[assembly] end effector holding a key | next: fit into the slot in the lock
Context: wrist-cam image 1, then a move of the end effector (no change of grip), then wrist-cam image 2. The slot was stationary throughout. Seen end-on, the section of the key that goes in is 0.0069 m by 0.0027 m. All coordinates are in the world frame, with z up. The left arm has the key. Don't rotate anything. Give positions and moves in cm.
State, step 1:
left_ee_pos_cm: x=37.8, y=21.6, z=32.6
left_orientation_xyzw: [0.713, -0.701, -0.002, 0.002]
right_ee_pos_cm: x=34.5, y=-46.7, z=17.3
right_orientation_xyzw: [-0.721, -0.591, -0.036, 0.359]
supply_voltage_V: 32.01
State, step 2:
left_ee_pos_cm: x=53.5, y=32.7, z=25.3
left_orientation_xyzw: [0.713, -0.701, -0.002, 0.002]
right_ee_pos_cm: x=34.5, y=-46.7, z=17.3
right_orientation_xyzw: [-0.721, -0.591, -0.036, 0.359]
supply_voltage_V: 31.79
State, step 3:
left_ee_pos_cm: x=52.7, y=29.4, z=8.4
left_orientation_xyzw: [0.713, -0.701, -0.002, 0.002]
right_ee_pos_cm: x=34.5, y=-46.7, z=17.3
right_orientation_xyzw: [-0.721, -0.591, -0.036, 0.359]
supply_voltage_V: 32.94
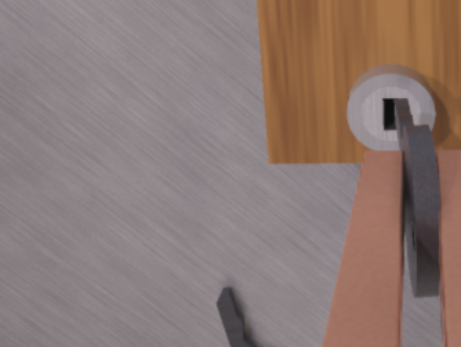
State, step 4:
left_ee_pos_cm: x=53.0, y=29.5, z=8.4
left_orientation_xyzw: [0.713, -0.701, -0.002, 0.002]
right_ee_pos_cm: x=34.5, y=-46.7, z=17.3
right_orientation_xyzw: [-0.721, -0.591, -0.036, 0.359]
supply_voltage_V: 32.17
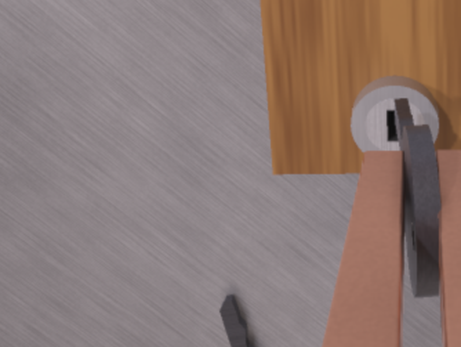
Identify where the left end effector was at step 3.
x=52.7, y=29.4, z=8.4
